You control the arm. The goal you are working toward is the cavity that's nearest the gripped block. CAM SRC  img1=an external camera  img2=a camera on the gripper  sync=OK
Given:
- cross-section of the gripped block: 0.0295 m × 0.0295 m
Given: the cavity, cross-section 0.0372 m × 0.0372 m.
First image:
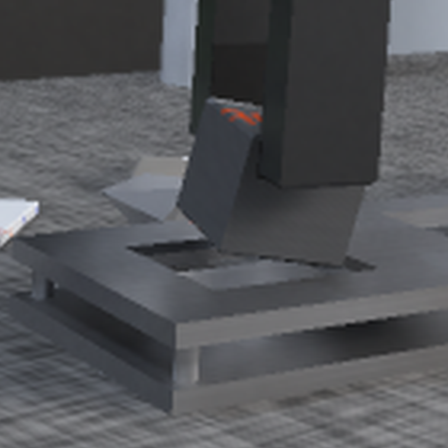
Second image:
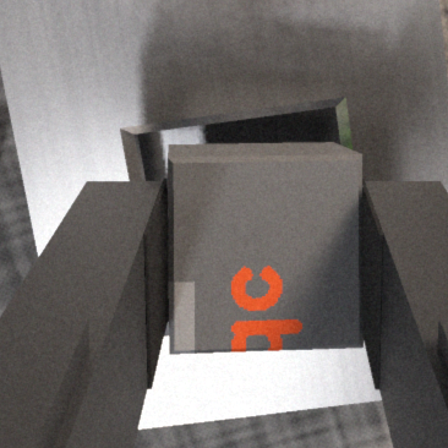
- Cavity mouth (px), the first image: (251, 257)
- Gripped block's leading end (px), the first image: (257, 238)
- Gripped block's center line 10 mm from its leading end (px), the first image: (269, 195)
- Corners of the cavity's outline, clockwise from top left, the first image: (137, 248), (280, 232), (367, 267), (218, 287)
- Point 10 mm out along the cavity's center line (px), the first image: (253, 213)
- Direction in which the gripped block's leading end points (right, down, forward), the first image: [-0.28, 0.96, 0.03]
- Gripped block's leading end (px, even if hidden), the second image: (251, 225)
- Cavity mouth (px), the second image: (248, 220)
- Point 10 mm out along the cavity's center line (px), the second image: (246, 240)
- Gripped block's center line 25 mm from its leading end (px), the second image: (266, 252)
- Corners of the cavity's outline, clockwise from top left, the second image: (132, 137), (336, 109), (362, 302), (166, 326)
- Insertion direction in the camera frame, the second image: [0.03, -0.19, 0.98]
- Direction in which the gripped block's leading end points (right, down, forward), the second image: [-0.10, 0.00, 1.00]
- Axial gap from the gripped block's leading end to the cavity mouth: 4.5 mm
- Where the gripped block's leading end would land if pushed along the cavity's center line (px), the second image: (252, 216)
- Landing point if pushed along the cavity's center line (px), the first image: (255, 258)
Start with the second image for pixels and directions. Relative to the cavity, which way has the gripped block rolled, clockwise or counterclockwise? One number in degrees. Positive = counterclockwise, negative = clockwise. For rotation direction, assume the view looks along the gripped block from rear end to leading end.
-8
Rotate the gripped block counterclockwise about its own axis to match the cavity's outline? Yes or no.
Yes
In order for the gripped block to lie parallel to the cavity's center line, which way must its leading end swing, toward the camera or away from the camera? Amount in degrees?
Toward, 12 deg
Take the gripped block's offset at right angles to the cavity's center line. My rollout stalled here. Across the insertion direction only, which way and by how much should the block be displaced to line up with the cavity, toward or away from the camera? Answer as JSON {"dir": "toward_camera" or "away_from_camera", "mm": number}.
{"dir": "away_from_camera", "mm": 0.8}
